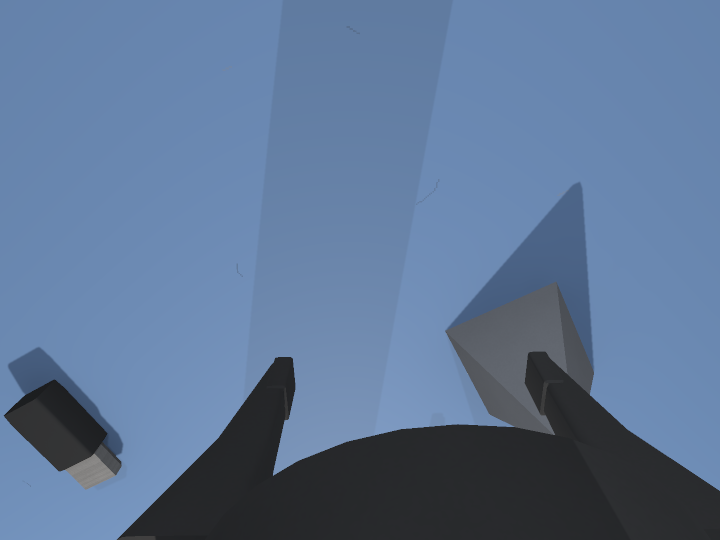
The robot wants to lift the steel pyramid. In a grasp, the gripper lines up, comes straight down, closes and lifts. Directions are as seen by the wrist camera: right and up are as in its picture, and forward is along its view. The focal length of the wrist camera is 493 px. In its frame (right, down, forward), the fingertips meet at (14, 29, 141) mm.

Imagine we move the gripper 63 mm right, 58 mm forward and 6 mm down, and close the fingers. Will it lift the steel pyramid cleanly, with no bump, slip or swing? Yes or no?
No
